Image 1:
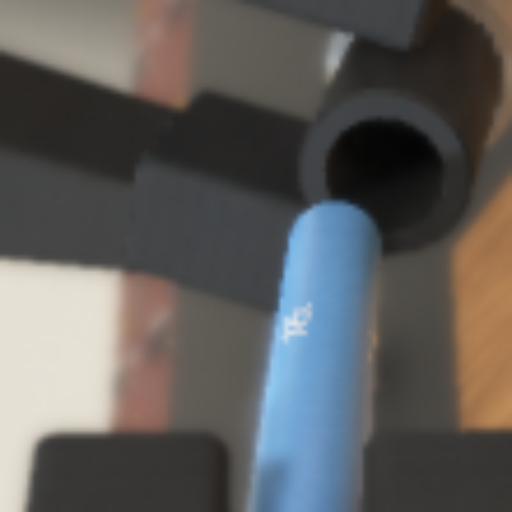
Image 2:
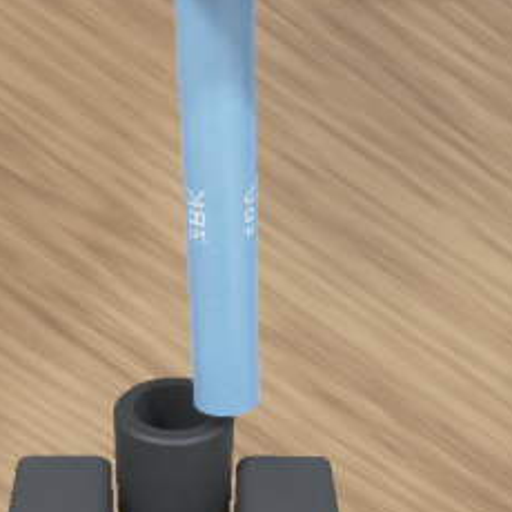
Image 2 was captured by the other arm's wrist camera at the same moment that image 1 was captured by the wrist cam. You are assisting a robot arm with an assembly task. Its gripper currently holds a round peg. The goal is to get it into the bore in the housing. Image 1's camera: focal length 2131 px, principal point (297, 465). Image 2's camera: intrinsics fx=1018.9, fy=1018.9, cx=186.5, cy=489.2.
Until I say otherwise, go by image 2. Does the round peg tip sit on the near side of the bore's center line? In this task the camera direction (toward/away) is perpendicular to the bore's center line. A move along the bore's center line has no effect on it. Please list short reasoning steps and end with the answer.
Image 2: tip at (226, 401), bore at (174, 406)
Image 1: tip at (335, 245), bore at (384, 175)
Let g be the gap along the axis, d the offset away from image 2's camera, and s the offset to the right in image 2
s ≈ 5.3 mm
In image 2 it looks 0.6 mm out along the axis: 0.84 g + 0.54 d - 0.02 s = 0.6
In image 1 it looks -1.5 mm across the axis (right is positive): 1.0 d + 0.08 s = -1.5
Solving: g = 2.1 mm, d = -1.9 mm
Answer: yes
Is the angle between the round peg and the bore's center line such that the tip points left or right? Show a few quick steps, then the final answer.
Tip at (226, 401)
30 mm back along its center line: (216, 79)
If it were straight, that would be at (238, 88)
The difference has a component of 20.9 px left
At about 12.13 px/mm, that's 20.9 / 12.13 = 1.7 mm
Its back end leans asin(1.7 / 30) = 3° that way, so its tip points right
Answer: right
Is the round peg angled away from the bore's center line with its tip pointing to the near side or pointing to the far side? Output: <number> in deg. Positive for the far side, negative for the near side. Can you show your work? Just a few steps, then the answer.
If it were straight, the round peg would be seen about 57° from end-on
It's seen about 64° from end-on
Its back end leans 64 - 57 = 7° to the far side, so its tip points to the near side
Answer: -7
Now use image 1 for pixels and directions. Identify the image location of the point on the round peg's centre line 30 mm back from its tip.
(314, 444)
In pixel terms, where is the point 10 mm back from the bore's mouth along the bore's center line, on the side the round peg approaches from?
(362, 232)
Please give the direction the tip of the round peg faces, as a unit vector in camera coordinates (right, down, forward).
[0.06, -0.47, 0.88]
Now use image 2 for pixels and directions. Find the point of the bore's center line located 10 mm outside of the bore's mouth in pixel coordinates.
(174, 319)
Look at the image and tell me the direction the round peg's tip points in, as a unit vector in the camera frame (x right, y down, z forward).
[0.05, 0.86, 0.52]
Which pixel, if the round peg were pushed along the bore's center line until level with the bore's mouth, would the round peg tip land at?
(226, 418)
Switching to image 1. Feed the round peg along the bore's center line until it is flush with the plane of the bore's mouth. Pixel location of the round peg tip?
(339, 234)
